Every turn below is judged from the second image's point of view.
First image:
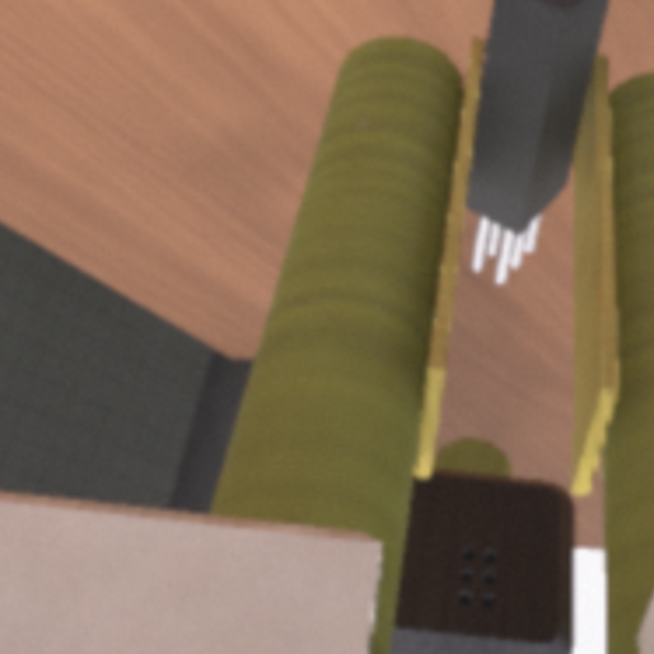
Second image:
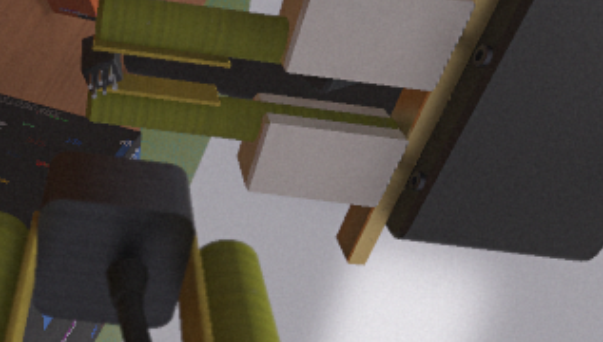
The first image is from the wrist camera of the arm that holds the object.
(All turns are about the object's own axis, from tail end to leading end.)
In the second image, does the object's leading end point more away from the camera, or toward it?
toward
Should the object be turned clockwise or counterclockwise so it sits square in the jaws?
clockwise
